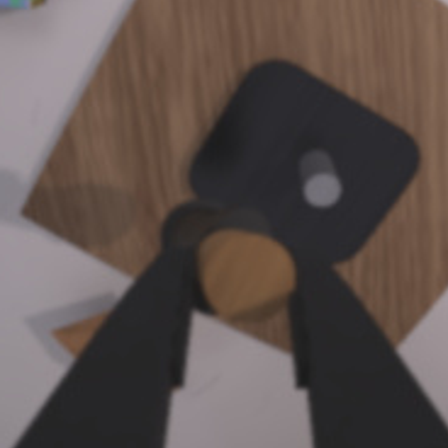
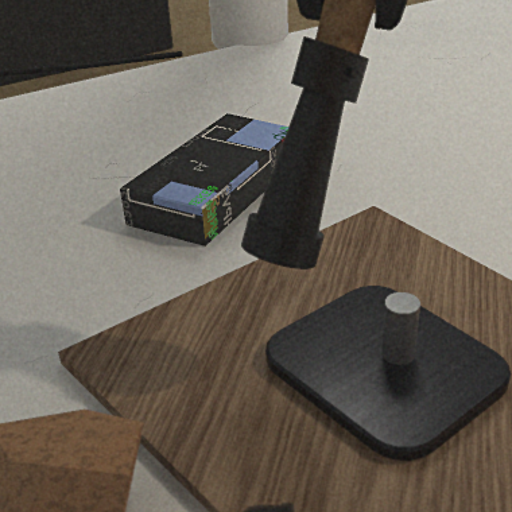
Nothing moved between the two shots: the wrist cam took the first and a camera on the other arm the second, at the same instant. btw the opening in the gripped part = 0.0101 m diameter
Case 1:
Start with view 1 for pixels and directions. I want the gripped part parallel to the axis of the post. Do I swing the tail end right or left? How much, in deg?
Left, 11 degrees

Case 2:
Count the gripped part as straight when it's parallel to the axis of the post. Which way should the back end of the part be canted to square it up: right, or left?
It should be canted left.

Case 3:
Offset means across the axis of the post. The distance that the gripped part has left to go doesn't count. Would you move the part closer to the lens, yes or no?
Yes

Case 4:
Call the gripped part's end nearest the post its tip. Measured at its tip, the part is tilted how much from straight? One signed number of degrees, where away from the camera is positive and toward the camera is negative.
+23°

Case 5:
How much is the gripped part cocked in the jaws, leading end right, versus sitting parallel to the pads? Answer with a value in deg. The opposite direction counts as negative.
-9

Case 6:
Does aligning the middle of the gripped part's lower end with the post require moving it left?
No

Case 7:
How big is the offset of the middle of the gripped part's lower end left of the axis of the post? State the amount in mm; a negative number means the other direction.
32.1
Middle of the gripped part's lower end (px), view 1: (198,237)
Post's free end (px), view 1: (322,190)
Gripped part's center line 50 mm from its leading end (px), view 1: (226,260)
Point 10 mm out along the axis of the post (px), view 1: (327,206)
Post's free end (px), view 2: (402,302)
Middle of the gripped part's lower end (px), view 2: (278,255)
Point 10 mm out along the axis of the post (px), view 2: (405,271)
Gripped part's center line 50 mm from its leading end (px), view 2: (333,60)
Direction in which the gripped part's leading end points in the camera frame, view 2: [-0.30, 0.93, 0.22]
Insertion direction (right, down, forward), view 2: [-0.07, 0.81, 0.58]
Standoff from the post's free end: 13.1 mm
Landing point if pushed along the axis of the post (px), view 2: (280,296)
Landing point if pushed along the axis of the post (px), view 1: (201,214)

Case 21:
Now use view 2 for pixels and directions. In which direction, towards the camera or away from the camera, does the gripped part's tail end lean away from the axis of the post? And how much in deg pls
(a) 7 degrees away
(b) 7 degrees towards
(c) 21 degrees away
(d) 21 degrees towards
c

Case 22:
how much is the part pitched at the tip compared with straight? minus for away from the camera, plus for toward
+21°

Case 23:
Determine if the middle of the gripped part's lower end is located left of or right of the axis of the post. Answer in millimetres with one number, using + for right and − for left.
-32.5

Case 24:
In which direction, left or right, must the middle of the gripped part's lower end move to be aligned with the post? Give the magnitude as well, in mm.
Right, 32.5 mm
